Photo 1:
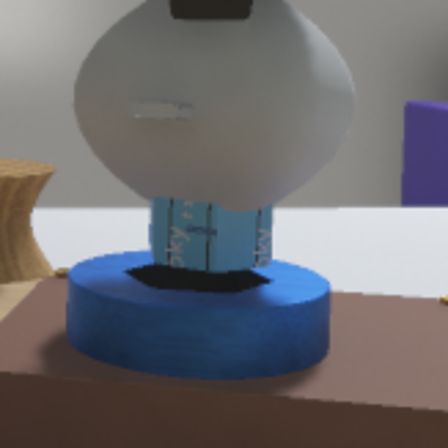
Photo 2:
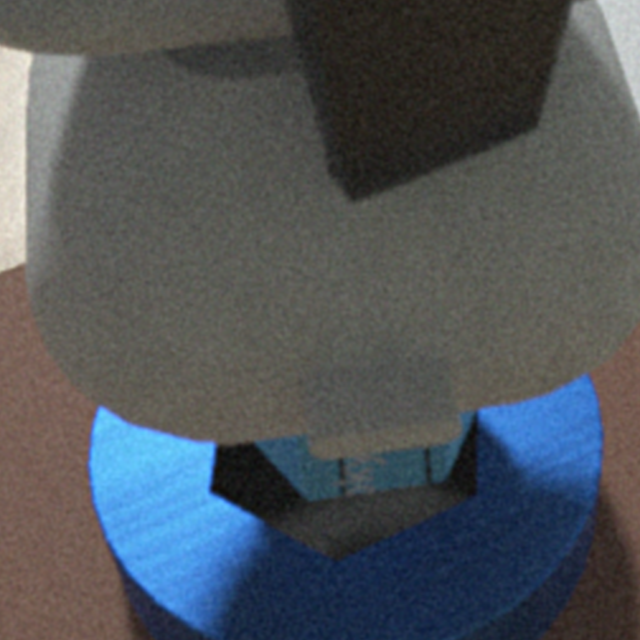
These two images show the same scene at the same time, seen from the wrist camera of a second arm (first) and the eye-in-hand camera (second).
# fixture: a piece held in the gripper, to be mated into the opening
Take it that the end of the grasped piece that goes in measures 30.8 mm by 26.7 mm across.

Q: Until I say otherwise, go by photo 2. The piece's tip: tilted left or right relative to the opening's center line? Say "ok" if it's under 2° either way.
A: ok

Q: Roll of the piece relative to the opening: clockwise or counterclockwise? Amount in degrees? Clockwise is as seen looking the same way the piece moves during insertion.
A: Clockwise, 19°

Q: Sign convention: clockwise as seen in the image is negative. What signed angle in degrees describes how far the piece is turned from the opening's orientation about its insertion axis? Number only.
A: -19

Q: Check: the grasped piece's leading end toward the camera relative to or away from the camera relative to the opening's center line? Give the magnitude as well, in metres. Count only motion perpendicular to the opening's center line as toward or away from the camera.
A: Away, 0.0009 m
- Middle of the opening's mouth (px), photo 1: (197, 276)
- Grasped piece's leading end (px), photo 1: (207, 257)
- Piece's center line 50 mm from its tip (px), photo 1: (216, 42)
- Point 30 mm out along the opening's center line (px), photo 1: (201, 147)
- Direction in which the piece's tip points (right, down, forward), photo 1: [-0.03, 1.00, 0.07]
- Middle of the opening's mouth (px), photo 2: (347, 430)
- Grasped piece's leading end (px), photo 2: (360, 399)
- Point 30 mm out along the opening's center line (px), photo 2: (326, 261)
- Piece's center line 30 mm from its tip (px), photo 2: (344, 222)
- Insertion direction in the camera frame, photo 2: [0.00, 0.59, 0.81]
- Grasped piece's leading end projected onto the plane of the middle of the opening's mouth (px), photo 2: (363, 421)
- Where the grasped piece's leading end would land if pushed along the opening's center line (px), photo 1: (207, 276)
